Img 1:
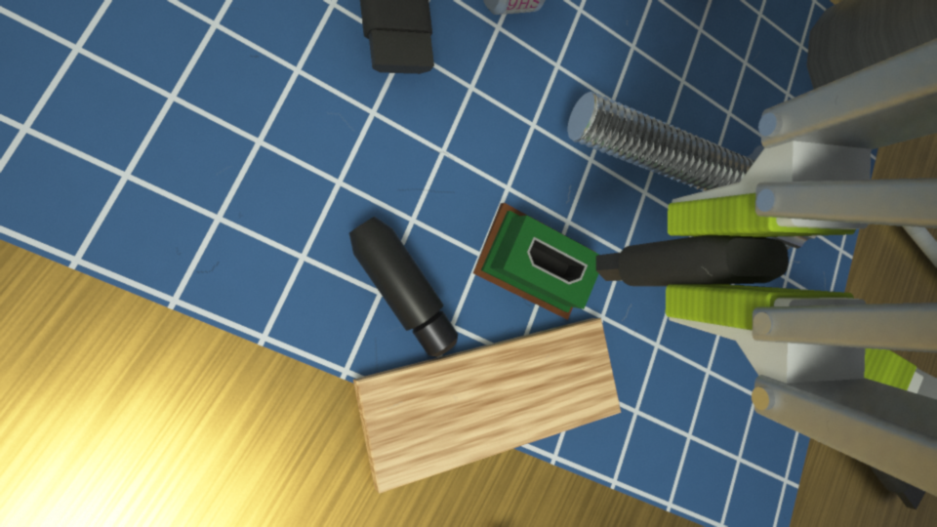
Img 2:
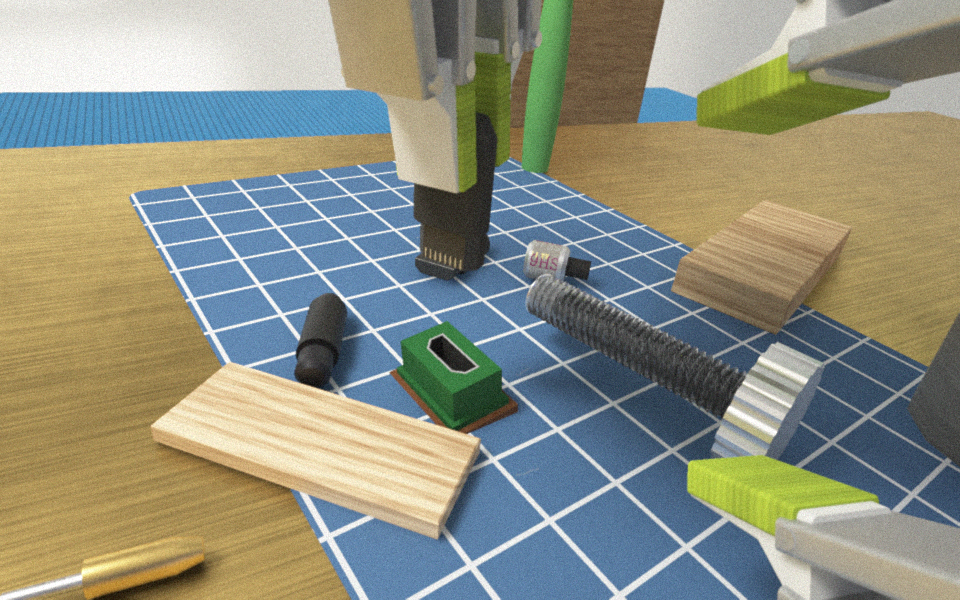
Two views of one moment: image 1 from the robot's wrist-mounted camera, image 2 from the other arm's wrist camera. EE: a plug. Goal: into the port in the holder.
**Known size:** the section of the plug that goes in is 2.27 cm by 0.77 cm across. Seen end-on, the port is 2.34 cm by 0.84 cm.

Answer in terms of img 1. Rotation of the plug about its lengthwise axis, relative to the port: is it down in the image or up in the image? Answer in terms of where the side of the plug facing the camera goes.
Down
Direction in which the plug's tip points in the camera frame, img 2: [-0.09, 0.84, 0.54]
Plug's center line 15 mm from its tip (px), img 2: [451, 219]
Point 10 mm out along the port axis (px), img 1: [568, 263]
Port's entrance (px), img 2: [449, 354]
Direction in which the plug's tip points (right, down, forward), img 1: [-0.37, 0.06, 0.93]
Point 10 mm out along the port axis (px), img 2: [448, 333]
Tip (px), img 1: [626, 268]
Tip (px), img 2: [448, 259]
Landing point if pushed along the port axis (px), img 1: [561, 265]
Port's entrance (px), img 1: [556, 263]
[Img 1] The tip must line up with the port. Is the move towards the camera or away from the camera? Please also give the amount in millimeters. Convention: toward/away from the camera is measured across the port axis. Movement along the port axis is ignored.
2 mm towards
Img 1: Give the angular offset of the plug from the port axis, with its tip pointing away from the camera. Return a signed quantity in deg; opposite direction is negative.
-3.2
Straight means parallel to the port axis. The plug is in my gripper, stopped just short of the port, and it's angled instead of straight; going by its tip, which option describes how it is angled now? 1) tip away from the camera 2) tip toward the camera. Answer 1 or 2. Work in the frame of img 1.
2
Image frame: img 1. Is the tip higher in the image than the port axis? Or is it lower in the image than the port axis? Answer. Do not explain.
Lower
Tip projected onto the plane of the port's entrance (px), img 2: [453, 357]
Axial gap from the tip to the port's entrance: 43 mm
